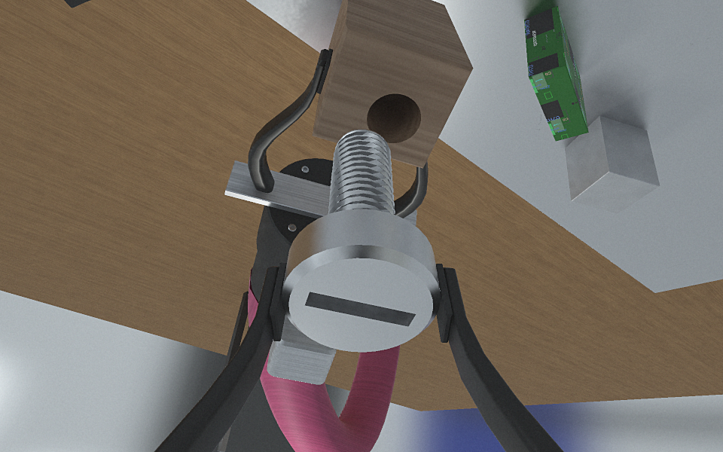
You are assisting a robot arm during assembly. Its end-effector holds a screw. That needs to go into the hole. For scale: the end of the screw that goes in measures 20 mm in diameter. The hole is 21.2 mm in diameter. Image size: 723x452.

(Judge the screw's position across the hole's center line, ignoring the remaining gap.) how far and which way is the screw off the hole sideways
12.3 mm left
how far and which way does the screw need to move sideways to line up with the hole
12.3 mm right
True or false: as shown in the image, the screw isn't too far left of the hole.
False
